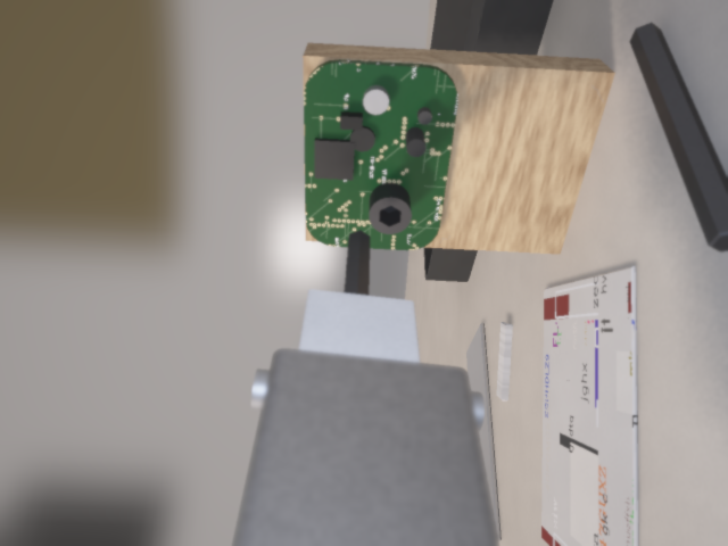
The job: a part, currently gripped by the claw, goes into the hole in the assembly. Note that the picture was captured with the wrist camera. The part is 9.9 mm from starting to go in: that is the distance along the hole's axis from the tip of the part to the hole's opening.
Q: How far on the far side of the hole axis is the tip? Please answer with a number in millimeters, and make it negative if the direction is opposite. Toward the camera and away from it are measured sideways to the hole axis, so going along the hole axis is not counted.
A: 0.9
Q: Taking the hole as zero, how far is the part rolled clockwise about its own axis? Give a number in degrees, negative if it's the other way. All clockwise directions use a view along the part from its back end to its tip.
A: 5
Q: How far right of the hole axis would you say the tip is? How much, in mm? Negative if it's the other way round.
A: -7.8
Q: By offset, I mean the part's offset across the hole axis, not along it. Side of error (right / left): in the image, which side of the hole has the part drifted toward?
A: Left
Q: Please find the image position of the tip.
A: [359, 239]
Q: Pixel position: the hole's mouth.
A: [390, 216]
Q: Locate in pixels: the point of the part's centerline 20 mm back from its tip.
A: [356, 286]
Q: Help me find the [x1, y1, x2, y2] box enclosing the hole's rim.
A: [379, 206, 401, 226]
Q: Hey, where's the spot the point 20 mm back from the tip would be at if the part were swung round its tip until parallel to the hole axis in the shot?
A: [356, 289]
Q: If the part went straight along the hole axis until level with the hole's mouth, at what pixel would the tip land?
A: [360, 218]
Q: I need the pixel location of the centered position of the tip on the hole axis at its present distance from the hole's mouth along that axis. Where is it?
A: [390, 237]
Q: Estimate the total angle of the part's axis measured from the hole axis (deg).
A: 2°
